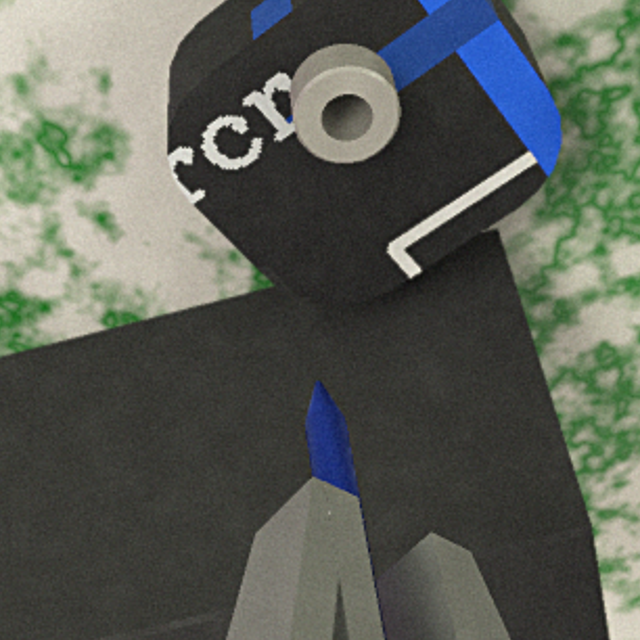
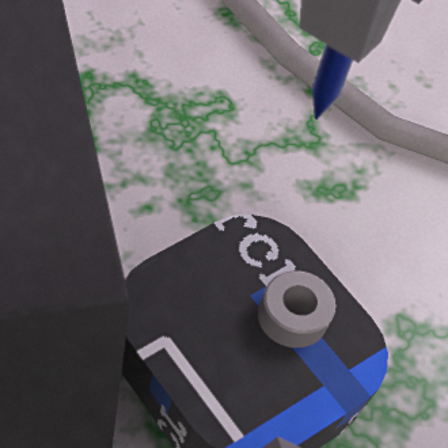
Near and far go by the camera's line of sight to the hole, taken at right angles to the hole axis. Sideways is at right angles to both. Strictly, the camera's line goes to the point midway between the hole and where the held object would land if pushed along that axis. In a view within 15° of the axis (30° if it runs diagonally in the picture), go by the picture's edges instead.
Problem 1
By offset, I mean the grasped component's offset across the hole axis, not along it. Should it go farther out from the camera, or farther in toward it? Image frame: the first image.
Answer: Farther in toward the camera, 5.4 mm.
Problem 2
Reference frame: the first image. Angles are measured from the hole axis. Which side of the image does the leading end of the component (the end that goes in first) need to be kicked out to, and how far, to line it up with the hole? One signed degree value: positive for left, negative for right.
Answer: -2°
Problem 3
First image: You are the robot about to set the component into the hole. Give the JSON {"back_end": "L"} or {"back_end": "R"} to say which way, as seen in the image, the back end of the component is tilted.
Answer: {"back_end": "R"}
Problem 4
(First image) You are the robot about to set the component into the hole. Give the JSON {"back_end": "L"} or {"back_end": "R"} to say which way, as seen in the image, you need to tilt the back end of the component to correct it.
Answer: {"back_end": "L"}
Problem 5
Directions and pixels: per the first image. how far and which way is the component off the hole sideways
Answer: 7.0 mm left
